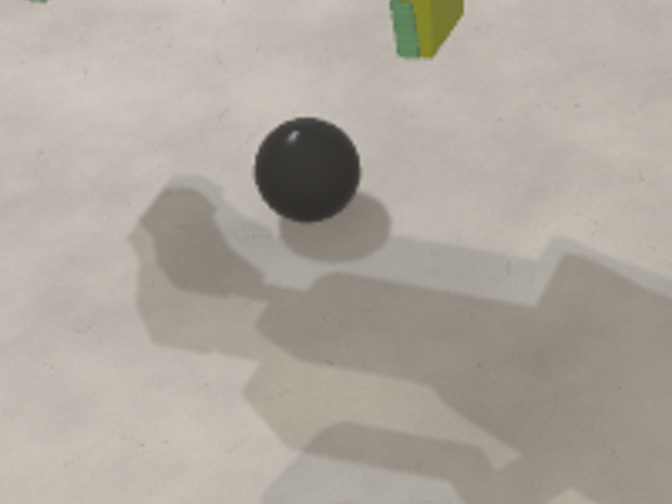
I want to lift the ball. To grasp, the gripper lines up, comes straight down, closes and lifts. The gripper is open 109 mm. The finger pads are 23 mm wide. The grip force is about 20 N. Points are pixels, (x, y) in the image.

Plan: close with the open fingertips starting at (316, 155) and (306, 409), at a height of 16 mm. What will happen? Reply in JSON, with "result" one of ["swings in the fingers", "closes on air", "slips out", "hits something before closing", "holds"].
{"result": "hits something before closing"}
